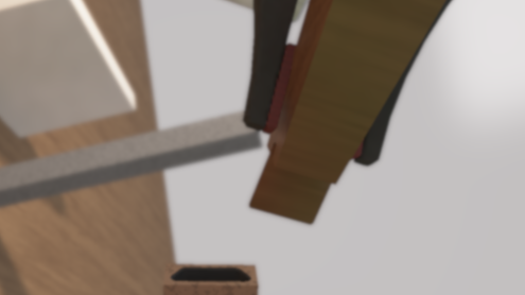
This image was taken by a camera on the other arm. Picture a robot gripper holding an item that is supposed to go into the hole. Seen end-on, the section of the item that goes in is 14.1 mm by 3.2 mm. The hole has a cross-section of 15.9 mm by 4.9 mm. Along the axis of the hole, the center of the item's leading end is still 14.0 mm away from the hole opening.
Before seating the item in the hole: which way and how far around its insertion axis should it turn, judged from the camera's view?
clockwise 4°

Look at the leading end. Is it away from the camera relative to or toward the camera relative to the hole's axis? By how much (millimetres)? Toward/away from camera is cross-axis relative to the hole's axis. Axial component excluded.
away, 1.5 mm

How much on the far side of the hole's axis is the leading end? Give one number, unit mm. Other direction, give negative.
+1.5

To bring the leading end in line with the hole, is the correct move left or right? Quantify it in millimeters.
left, 13.4 mm

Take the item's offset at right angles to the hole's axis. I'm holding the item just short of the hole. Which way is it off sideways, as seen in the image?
Right.

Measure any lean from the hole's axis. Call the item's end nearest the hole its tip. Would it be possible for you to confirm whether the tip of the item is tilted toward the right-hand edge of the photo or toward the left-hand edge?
It is tilted toward the left-hand edge.

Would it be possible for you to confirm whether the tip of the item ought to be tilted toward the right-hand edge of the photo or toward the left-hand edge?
It ought to be tilted toward the right-hand edge.
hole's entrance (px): (210, 274)
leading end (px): (279, 213)
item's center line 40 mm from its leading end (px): (361, 22)
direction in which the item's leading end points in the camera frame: [-0.33, 0.88, 0.35]
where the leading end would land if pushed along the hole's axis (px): (275, 273)
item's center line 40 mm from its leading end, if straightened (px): (292, 9)
